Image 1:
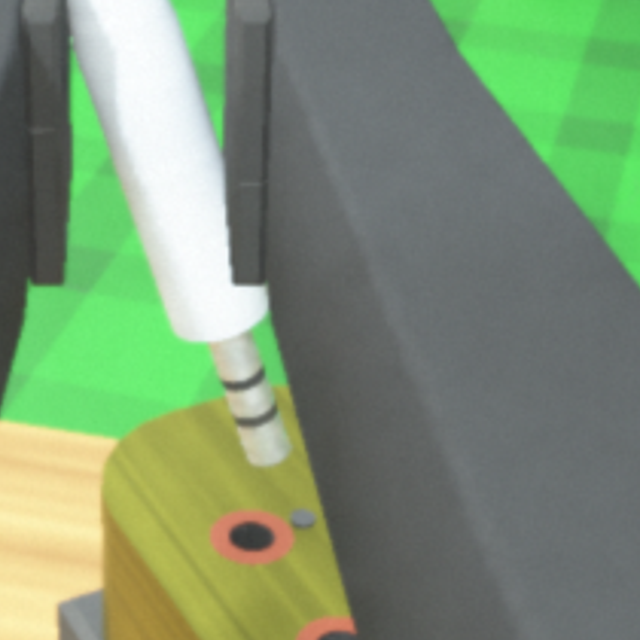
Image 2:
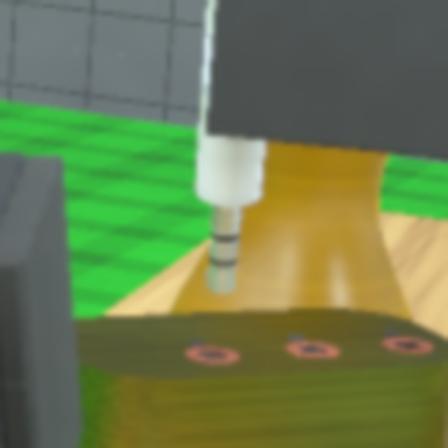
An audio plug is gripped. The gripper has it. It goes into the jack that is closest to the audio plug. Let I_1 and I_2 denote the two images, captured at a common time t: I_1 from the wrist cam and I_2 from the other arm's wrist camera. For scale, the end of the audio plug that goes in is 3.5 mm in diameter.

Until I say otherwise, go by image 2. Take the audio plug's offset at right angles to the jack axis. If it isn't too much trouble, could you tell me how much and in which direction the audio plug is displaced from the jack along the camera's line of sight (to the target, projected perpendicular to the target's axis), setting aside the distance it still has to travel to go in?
1.3 mm away from the camera

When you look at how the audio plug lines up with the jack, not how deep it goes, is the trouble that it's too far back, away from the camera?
Yes

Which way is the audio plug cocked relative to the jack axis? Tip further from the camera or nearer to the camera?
further

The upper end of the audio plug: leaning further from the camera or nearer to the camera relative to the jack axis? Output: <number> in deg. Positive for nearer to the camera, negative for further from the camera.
17
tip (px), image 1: (270, 456)
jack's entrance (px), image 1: (251, 537)
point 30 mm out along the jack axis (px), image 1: (261, 212)
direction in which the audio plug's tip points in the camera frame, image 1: [0.30, 0.86, 0.41]
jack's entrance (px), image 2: (212, 355)
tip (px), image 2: (220, 289)
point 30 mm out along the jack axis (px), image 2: (232, 118)
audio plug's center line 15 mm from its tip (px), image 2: (228, 183)
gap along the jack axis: 8.2 mm
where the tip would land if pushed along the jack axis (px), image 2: (215, 352)
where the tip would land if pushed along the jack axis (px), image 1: (268, 539)
